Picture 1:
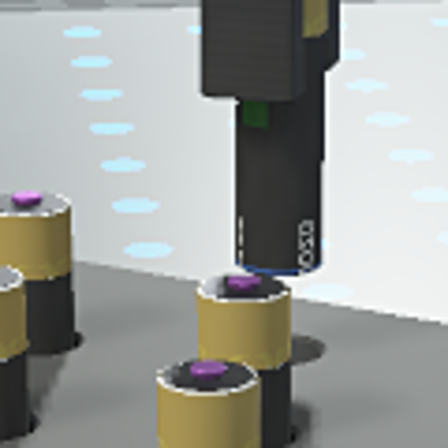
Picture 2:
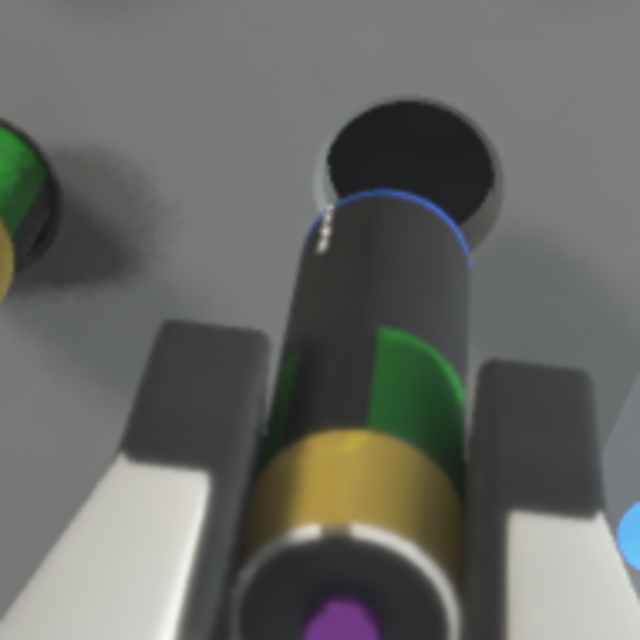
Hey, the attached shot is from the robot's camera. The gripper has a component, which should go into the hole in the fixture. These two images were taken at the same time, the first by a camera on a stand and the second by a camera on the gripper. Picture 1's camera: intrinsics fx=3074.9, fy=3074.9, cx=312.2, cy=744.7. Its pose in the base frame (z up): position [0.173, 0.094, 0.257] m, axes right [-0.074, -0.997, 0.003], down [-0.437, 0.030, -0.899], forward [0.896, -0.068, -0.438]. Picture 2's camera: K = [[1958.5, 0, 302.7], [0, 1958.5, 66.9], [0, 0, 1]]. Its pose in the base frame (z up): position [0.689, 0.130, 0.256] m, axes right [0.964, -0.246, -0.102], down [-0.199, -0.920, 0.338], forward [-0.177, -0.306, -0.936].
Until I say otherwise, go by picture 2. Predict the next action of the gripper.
Move the component 1 mm right and 1 mm closer to the camera. Then slide it straight in.
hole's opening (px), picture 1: (274, 349)
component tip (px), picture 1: (279, 265)
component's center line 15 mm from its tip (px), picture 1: (279, 176)
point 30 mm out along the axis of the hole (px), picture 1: (274, 173)
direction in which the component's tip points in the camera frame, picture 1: [-0.01, 0.90, 0.43]
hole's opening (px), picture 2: (408, 185)
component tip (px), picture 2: (385, 264)
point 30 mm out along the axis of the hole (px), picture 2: (388, 338)
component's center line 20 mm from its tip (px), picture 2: (371, 382)
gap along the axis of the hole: 15 mm
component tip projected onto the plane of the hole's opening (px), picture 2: (395, 194)
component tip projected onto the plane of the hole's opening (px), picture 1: (279, 351)

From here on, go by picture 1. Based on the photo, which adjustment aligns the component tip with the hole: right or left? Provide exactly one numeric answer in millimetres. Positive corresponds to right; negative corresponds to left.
-1

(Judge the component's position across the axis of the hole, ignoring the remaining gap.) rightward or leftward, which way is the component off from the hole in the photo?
rightward

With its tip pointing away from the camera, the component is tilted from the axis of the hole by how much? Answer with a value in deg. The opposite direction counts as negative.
-1

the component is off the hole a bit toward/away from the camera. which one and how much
toward, 1 mm
